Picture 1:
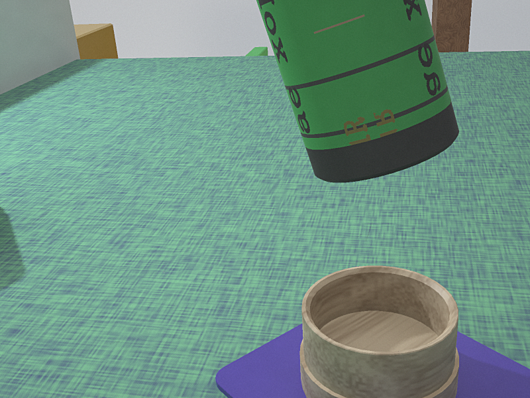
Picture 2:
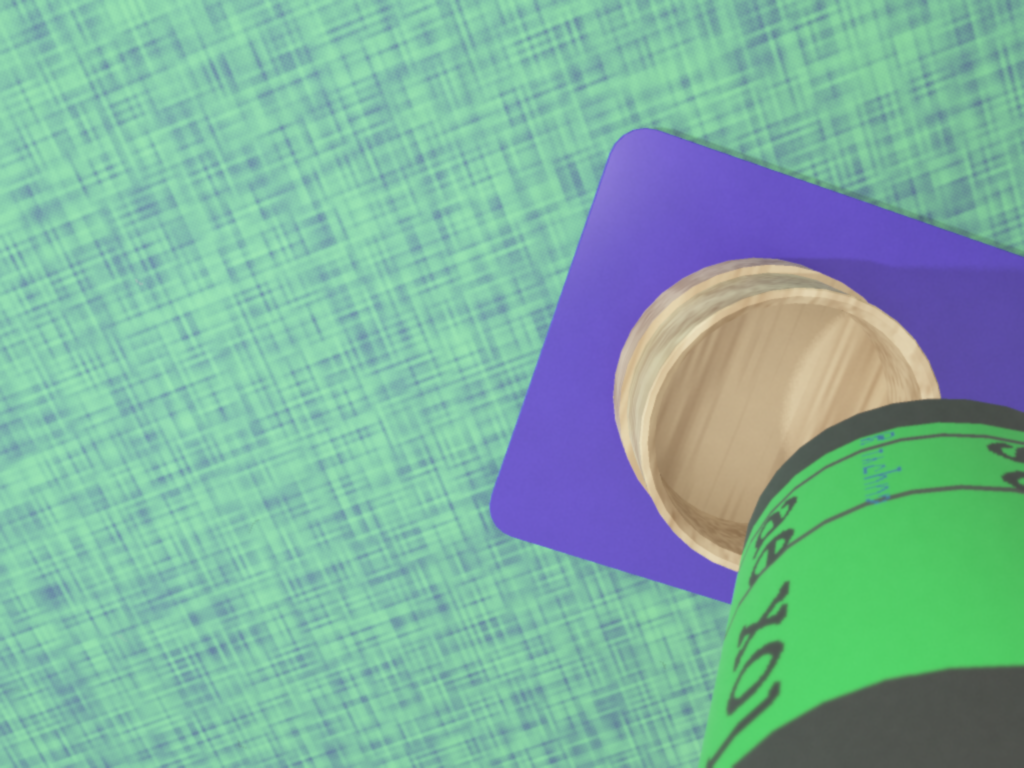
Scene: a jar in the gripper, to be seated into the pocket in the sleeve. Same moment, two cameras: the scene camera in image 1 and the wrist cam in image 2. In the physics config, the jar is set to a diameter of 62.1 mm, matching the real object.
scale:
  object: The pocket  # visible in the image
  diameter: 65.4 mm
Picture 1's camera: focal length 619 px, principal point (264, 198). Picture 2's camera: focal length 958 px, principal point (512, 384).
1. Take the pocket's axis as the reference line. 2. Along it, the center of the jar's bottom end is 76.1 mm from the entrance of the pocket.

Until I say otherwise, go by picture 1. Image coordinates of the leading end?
(385, 155)
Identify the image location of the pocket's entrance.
(378, 304)
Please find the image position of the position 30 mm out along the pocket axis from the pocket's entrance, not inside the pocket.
(379, 249)
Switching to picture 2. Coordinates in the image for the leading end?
(937, 577)
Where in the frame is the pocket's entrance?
(791, 438)
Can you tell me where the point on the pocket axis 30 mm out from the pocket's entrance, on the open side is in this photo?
(832, 481)
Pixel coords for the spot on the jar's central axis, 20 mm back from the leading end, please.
(951, 638)
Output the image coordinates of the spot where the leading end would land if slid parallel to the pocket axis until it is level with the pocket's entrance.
(800, 438)
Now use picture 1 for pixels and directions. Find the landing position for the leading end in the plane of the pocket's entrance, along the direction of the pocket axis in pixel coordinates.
(382, 305)
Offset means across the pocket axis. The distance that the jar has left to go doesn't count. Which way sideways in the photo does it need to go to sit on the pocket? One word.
left
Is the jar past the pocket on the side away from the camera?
No
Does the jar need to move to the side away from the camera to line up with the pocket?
Yes
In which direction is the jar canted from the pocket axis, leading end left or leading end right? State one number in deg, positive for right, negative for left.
17
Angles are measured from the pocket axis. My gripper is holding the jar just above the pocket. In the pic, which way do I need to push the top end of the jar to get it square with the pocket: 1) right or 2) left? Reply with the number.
1
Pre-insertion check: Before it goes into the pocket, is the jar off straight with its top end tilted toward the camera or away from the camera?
Its top end is tilted 6° away from the camera.
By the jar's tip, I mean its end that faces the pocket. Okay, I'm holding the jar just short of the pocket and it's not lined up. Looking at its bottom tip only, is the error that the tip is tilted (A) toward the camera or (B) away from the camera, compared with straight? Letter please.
A
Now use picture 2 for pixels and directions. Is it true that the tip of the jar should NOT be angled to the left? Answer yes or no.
no
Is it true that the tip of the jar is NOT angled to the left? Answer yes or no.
yes
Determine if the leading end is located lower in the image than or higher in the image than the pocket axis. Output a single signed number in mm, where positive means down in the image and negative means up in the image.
-0.2
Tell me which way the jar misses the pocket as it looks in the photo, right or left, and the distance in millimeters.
Right, 2.2 millimeters
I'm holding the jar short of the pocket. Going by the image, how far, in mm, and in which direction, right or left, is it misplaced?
2.2 mm, right
